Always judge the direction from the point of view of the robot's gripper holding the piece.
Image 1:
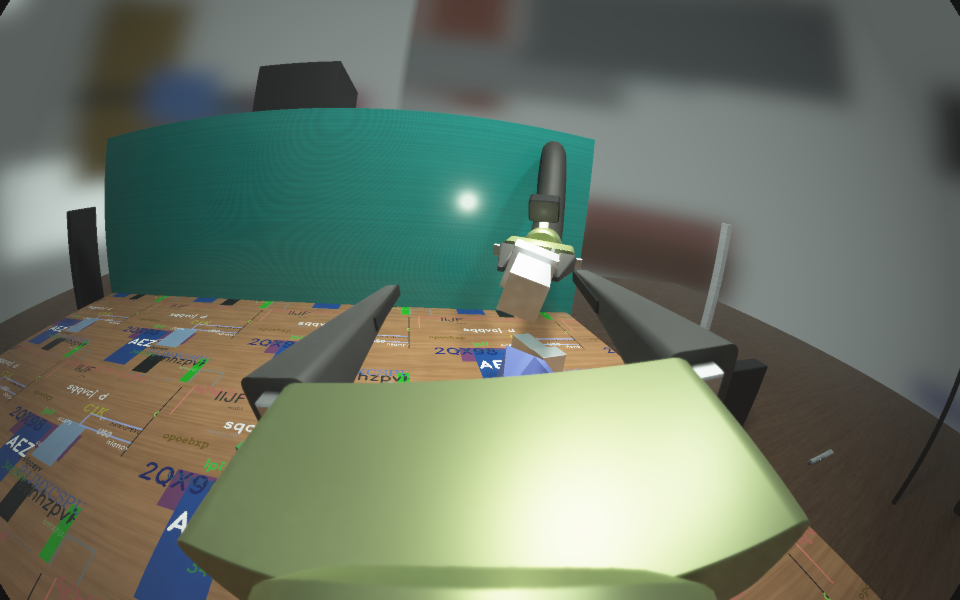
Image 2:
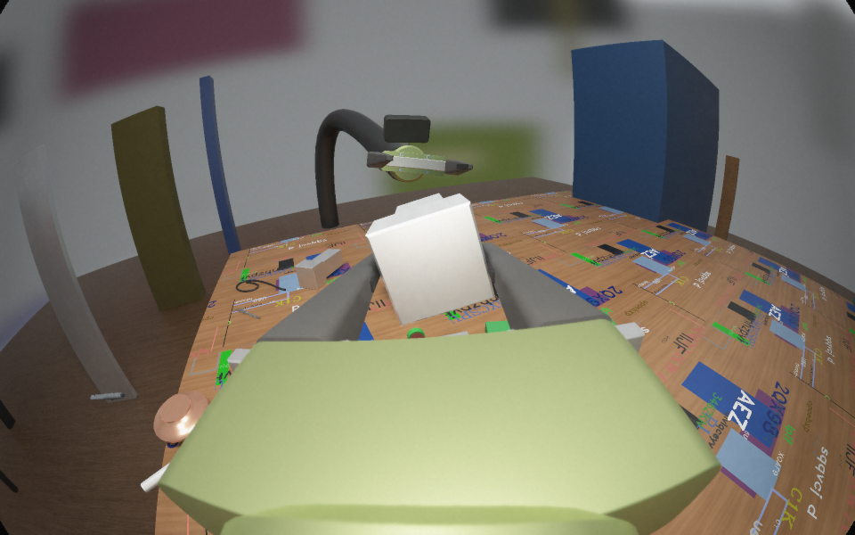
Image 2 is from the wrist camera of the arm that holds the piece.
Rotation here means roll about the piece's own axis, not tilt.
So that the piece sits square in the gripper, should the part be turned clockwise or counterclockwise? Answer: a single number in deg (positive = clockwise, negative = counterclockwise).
12
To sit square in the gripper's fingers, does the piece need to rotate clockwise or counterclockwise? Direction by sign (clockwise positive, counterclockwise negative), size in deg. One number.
12
